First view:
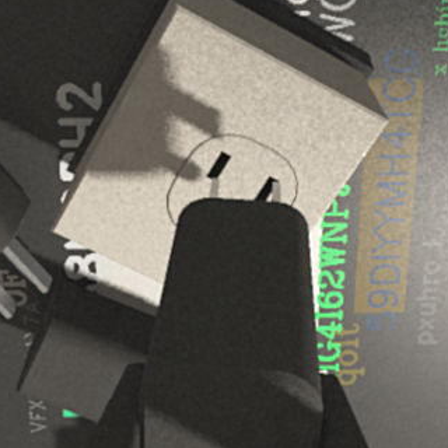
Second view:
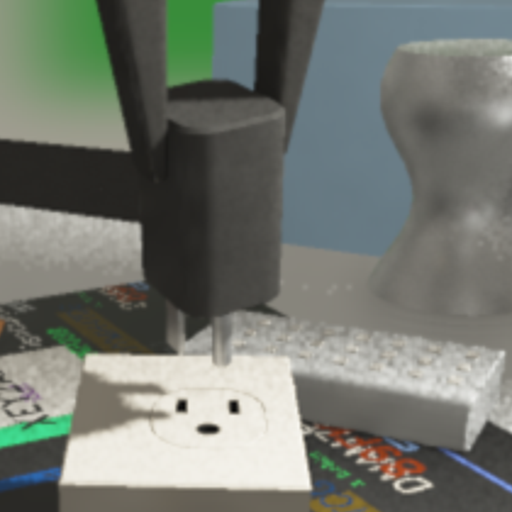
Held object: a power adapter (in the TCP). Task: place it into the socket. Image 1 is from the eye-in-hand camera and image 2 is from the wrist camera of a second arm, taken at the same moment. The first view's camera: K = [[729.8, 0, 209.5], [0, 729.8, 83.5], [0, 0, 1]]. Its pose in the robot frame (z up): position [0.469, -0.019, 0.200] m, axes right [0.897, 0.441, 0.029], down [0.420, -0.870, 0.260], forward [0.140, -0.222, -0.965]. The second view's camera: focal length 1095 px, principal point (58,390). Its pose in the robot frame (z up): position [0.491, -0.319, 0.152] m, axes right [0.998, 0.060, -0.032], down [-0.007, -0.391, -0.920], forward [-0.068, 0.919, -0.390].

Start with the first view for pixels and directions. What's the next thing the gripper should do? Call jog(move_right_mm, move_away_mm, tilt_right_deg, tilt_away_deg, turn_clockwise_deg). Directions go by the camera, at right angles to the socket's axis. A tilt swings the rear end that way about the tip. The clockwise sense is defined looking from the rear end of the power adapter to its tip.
jog(-2.7, 3.9, 4, -3, 28)
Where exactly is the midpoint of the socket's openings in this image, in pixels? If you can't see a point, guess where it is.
(231,195)
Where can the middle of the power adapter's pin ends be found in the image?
(244,213)
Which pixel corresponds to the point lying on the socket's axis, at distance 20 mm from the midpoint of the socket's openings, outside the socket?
(232,241)
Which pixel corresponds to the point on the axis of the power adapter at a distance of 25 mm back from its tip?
(239,288)
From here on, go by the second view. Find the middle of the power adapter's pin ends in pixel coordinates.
(210,351)
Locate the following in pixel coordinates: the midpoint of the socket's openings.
(208,416)
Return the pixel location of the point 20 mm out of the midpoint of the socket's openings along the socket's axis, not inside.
(209,341)
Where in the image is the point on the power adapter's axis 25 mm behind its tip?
(209,256)
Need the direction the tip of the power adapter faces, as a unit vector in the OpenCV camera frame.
[0.08, 0.84, 0.53]
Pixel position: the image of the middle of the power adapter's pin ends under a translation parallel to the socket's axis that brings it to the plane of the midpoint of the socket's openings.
(208,407)
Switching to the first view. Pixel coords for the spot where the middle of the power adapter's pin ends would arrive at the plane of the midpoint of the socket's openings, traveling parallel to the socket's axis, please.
(242,180)
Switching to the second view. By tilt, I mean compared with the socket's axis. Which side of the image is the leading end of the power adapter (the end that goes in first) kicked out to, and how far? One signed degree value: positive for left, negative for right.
-2°
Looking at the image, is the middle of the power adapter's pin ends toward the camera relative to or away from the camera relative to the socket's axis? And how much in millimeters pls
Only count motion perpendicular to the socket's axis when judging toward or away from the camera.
4.7 mm away
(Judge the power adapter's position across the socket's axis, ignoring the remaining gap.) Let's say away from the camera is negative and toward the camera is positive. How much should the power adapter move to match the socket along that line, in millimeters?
+4.7 mm
